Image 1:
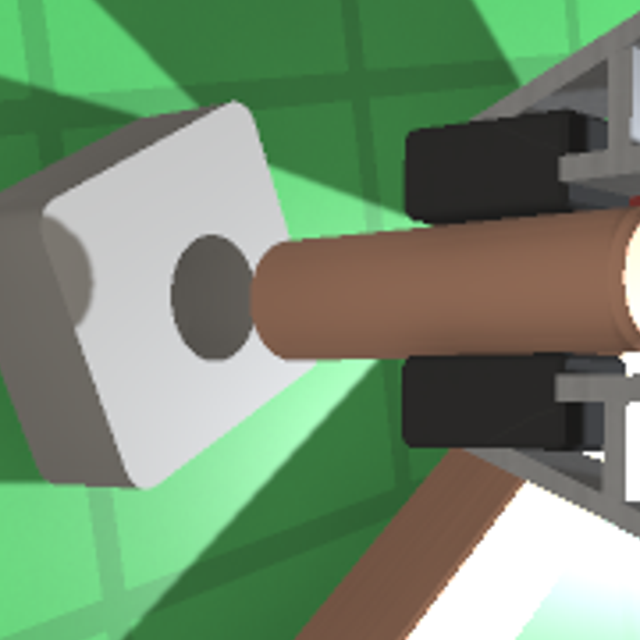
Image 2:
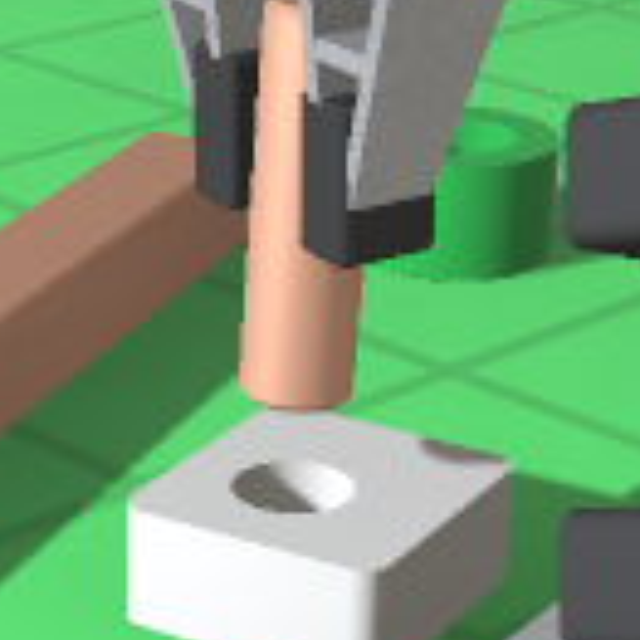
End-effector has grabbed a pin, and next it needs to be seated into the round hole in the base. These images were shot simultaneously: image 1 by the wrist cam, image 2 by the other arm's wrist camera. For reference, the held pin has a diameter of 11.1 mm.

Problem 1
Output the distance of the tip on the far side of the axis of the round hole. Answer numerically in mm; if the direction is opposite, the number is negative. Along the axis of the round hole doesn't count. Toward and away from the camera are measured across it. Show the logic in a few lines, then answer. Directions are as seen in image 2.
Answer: Image 2: tip at (295, 395), round hole at (293, 486)
Image 1: tip at (285, 301), round hole at (214, 298)
Let g be the gap along the axis, d the offset away from image 2's camera, and s the offset to the right in image 2
s ≈ 0.0 mm
In image 2 it looks 8.9 mm out along the axis: 0.91 g + 0.42 d = 8.9
In image 1 it looks 0.7 mm across the axis (down is positive): 0.77 d - 0.63 s = 0.7
Solving: g = 9.4 mm, d = 0.9 mm
Final answer: 0.9

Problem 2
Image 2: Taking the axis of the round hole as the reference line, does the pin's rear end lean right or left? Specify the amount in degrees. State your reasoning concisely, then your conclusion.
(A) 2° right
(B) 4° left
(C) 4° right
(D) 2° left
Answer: Tip at (295, 395)
10 mm back along its center line: (303, 297)
If it were straight, that would be at (298, 298)
The difference has a component of 4.7 px right
At about 10.46 px/mm, that's 4.7 / 10.46 = 0.4 mm
Its rear end leans asin(0.4 / 10) = 2° that way, so its tip points left
Final answer: A

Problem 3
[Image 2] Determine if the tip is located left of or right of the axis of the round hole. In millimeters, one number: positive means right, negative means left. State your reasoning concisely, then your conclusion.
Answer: Tip at (295, 395), round hole at (293, 486)
Gap along the axis ≈ 9.4 mm
Pushed straight in, it lands at (293, 483)
Its miss has a component of 0.0 px right
Scale that way ≈ 10.12 px/mm
Offset = 0.0 / 10.12 = 0.0 mm
Final answer: 0.0
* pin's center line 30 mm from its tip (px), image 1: (562, 284)
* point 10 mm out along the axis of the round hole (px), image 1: (294, 293)
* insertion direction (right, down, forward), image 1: [-0.70, -0.01, 0.71]
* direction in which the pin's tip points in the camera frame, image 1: [-0.67, -0.01, 0.75]
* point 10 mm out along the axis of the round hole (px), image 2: (295, 393)
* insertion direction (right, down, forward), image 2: [0.00, 0.89, 0.45]
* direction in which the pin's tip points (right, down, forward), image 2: [-0.05, 0.90, 0.43]
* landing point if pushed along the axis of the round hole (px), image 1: (211, 305)
